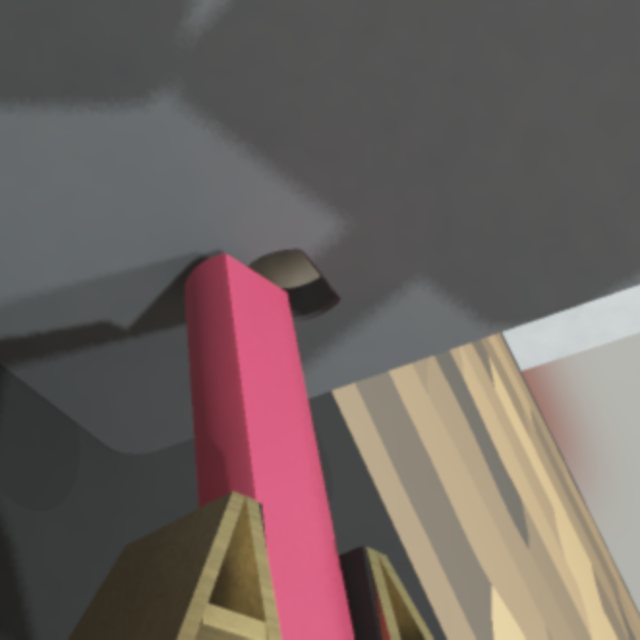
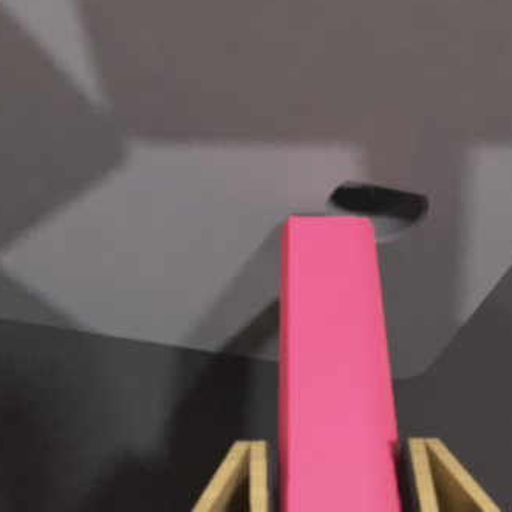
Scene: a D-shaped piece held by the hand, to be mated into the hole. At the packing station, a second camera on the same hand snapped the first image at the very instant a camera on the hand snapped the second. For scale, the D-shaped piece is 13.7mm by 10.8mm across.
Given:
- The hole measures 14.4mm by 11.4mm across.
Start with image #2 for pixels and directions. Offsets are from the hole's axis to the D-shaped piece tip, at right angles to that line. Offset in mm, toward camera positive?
-2 mm
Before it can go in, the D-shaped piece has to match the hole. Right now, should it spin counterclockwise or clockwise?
clockwise
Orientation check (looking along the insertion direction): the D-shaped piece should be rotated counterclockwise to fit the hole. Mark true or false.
False
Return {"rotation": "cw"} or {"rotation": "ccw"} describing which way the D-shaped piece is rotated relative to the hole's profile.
{"rotation": "ccw"}
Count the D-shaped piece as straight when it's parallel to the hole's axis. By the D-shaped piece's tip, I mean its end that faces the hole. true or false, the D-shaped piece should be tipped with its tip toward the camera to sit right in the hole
true
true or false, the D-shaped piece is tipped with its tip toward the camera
false
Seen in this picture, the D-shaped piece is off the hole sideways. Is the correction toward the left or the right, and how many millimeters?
Toward the right, 8 mm
